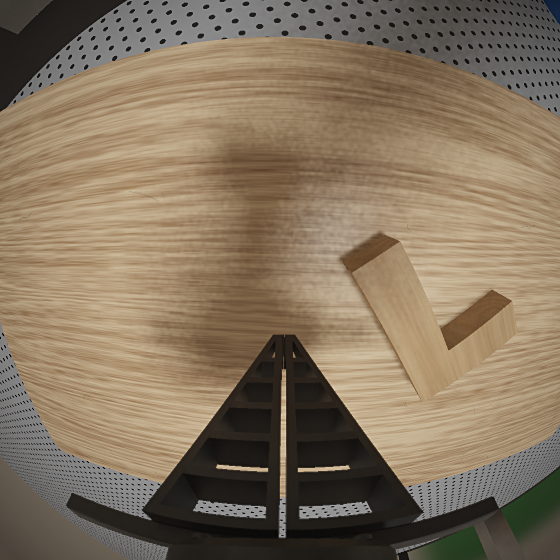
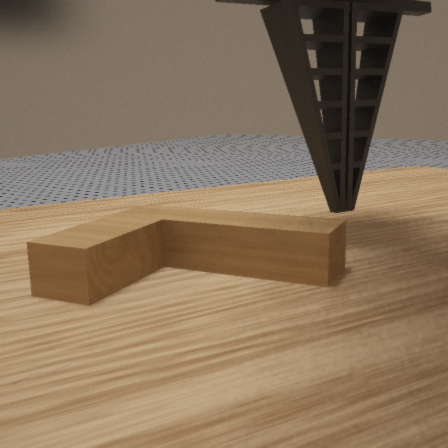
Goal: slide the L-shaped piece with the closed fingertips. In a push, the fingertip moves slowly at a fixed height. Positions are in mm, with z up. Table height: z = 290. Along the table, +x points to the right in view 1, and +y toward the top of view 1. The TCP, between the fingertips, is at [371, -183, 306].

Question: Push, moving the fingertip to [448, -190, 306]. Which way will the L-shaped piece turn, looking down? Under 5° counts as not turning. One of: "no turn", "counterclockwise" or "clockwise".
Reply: no turn

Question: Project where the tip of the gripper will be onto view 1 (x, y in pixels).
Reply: [416, 345]
